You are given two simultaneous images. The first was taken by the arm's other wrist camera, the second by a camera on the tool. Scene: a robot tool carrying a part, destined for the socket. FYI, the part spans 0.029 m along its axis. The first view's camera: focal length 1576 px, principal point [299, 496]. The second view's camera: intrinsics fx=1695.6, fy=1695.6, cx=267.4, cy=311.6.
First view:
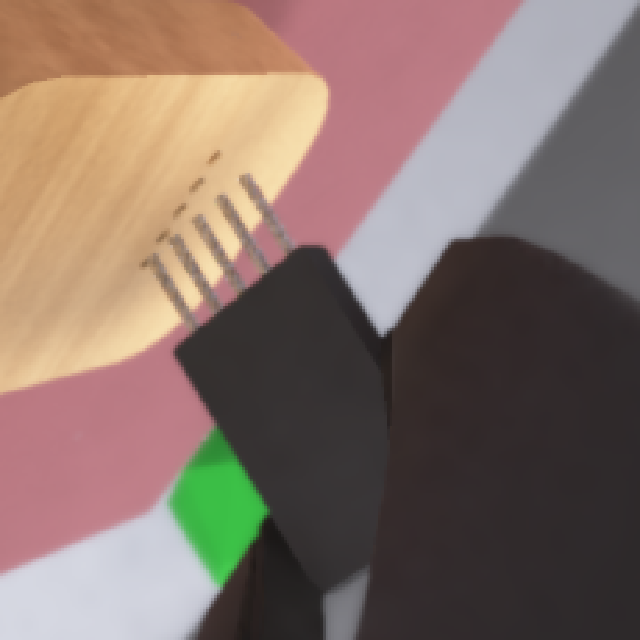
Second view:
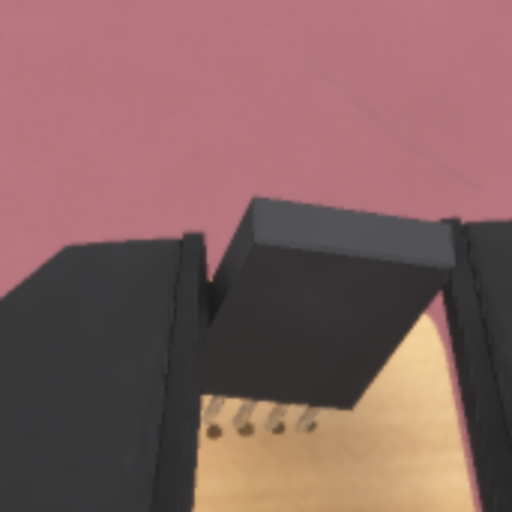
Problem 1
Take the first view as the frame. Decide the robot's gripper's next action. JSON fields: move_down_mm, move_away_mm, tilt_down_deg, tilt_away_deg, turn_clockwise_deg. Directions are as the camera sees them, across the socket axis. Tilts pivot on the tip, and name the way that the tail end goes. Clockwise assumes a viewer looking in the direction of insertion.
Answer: {"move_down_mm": 0.5, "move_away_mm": 0.4, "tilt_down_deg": -13, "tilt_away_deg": -3, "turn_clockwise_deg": -5}
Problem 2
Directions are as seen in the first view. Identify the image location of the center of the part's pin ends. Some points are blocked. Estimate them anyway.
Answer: [196, 217]
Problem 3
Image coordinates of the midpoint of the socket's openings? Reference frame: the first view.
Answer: [180, 211]
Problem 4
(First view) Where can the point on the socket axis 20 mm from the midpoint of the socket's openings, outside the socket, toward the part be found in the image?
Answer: [364, 392]
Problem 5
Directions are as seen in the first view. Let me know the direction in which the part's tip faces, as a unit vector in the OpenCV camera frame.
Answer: [-0.52, -0.85, 0.13]
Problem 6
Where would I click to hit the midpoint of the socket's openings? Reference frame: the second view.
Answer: [245, 428]
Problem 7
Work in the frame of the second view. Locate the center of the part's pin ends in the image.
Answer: [238, 422]
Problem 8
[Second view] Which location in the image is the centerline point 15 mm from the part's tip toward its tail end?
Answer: [292, 334]
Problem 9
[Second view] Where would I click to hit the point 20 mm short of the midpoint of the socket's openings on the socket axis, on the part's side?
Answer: [254, 296]
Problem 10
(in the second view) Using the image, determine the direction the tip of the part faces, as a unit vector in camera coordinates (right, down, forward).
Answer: [-0.28, 0.48, 0.83]
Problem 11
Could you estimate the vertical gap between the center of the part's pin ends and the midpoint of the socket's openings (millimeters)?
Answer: 1.5
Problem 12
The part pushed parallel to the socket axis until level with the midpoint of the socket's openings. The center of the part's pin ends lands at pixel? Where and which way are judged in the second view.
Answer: [237, 430]
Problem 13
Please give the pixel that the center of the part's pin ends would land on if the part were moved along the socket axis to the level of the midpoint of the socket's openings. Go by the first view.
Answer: [183, 204]
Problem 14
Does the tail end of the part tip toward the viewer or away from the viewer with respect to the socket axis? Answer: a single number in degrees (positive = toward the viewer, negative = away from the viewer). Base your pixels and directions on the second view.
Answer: 1.0
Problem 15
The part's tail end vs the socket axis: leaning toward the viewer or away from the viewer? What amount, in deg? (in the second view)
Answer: 1.0° toward
